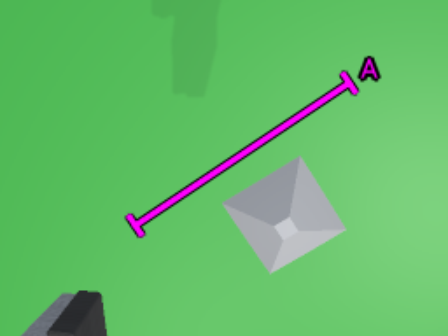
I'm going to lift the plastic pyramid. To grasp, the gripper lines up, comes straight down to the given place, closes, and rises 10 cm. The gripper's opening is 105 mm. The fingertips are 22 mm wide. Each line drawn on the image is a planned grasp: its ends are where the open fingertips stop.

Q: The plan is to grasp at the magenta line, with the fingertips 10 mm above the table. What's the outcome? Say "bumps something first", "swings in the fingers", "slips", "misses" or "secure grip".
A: misses
